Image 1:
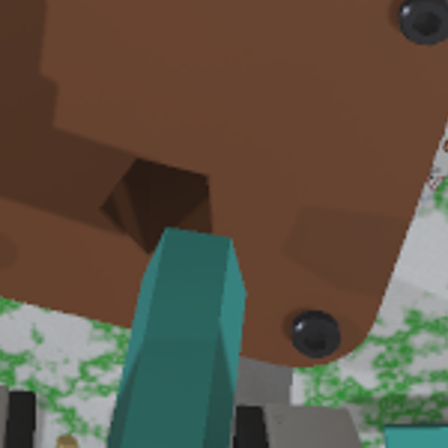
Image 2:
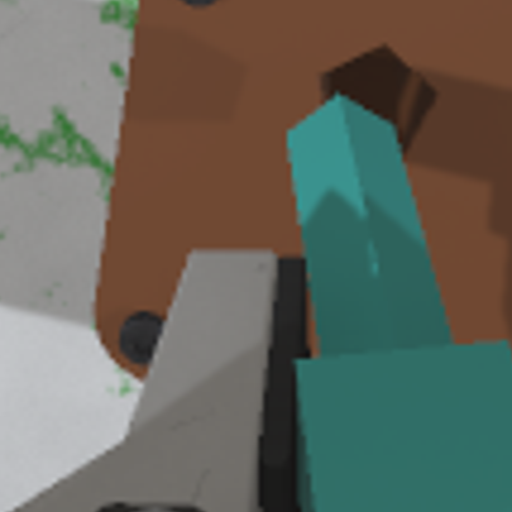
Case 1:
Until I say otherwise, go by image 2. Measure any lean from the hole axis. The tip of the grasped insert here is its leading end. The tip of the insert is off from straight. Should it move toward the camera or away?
away

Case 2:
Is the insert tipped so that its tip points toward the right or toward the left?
Its tip points toward the left.

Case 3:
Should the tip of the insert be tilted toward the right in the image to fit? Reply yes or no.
yes

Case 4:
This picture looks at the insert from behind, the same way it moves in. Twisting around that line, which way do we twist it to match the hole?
Clockwise.

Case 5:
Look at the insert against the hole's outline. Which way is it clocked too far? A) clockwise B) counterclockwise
B

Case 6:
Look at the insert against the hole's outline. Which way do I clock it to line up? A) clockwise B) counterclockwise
A

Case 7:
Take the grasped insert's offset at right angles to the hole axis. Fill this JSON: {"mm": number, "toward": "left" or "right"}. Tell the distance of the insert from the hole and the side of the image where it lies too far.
{"mm": 3.4, "toward": "left"}
